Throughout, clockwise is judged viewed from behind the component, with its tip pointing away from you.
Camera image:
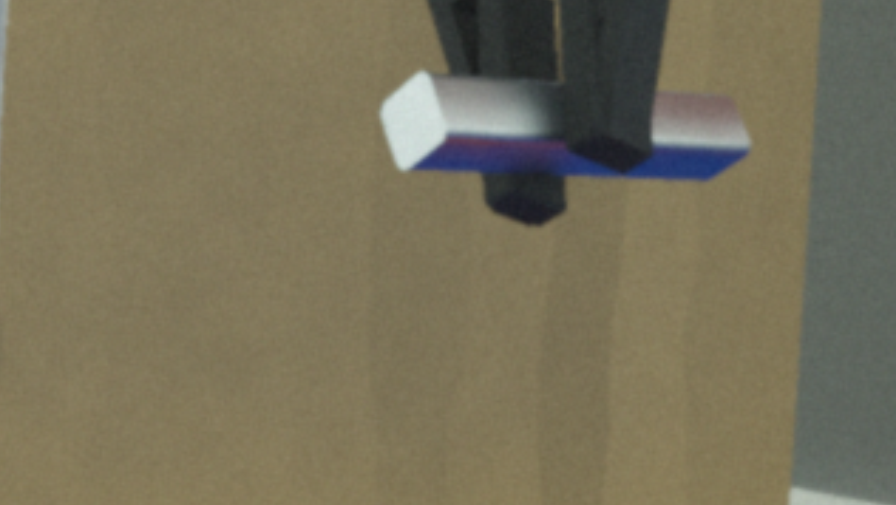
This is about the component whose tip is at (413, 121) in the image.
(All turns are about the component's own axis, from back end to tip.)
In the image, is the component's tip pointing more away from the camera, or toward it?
Toward
